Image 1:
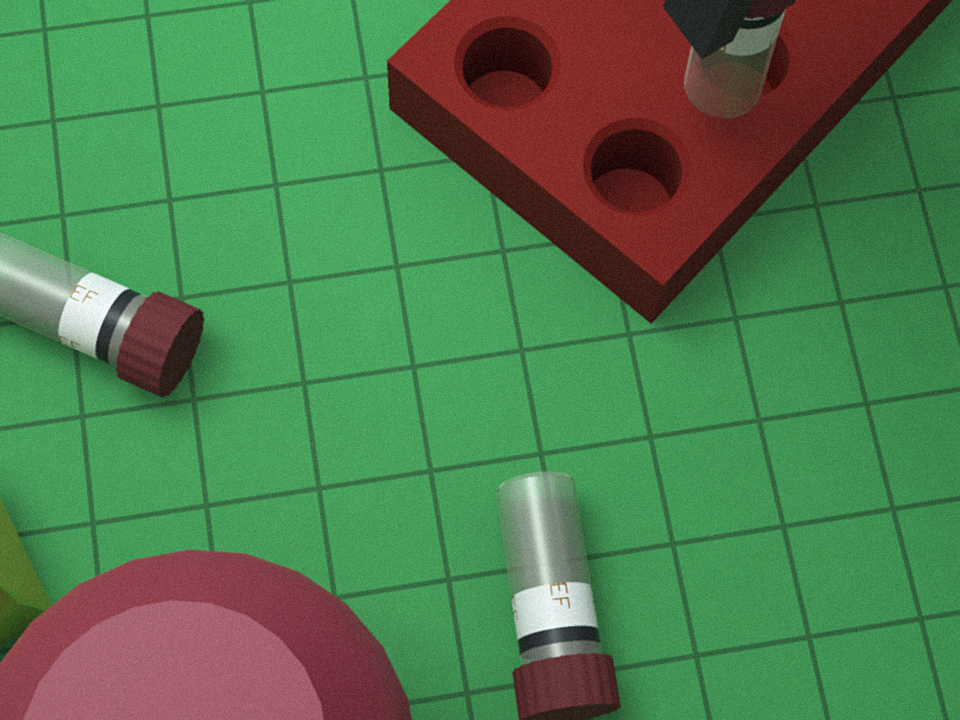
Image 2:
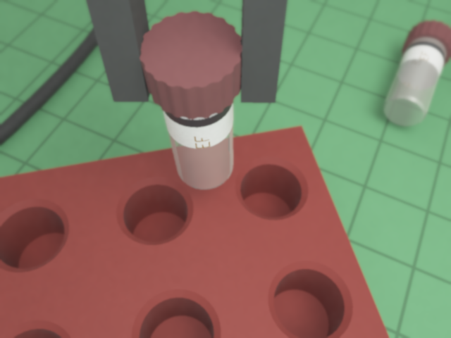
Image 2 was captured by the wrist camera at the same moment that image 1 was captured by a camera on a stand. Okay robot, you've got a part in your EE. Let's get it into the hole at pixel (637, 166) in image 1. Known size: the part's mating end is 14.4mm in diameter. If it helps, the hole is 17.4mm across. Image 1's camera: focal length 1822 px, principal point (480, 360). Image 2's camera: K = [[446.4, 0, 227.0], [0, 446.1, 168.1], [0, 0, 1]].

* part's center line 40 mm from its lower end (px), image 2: (192, 57)

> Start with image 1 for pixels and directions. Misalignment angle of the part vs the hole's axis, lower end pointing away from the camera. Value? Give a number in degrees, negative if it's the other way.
-4.9

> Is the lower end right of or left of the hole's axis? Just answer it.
right
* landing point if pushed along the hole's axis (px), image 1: (713, 115)
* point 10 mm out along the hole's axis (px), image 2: (276, 167)
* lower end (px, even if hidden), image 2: (205, 166)
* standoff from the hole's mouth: 10.9 mm

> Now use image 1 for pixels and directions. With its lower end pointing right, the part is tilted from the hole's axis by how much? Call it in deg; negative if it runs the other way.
+1.3
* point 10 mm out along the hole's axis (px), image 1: (642, 142)
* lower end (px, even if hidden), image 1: (722, 87)
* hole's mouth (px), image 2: (271, 187)
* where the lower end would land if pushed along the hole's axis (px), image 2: (205, 187)
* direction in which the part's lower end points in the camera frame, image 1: [-0.02, 0.42, 0.91]
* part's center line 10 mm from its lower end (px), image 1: (730, 56)

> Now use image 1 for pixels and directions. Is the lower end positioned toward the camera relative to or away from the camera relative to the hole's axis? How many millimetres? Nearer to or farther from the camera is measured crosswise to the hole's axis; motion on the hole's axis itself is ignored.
away, 14.5 mm
